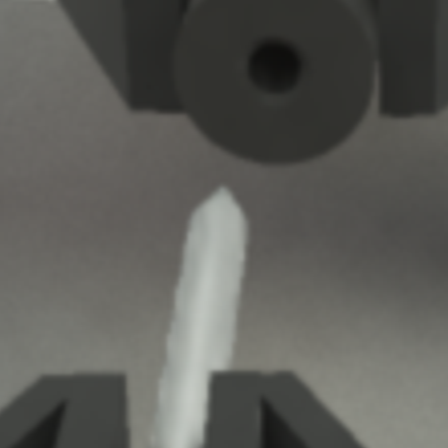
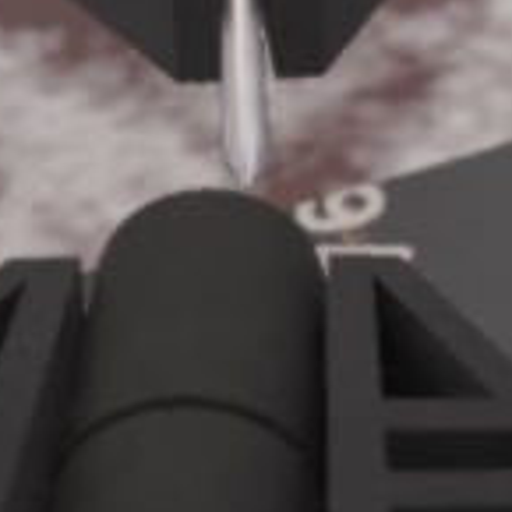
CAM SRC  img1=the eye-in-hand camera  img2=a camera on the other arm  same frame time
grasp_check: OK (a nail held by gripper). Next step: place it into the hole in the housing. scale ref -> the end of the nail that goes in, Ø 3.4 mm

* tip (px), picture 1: (224, 190)
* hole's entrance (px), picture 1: (273, 72)
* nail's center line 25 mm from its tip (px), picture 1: (192, 398)
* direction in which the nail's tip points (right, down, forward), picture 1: [0.03, -0.53, 0.85]
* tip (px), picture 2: (247, 188)
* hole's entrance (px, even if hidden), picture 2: (211, 291)
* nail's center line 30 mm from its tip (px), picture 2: (241, 23)
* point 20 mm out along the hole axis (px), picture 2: (224, 146)
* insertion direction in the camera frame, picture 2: [0.01, 0.50, -0.86]
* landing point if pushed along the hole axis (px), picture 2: (239, 309)
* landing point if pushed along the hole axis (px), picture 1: (250, 89)
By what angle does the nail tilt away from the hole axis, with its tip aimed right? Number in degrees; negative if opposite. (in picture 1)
-3
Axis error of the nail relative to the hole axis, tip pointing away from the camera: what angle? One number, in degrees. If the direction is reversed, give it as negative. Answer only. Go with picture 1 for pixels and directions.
1
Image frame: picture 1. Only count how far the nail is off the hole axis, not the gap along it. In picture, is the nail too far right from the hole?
No
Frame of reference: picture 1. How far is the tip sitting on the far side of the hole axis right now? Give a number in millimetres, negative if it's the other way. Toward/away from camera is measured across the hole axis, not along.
1.6
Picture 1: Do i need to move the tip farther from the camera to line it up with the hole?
no
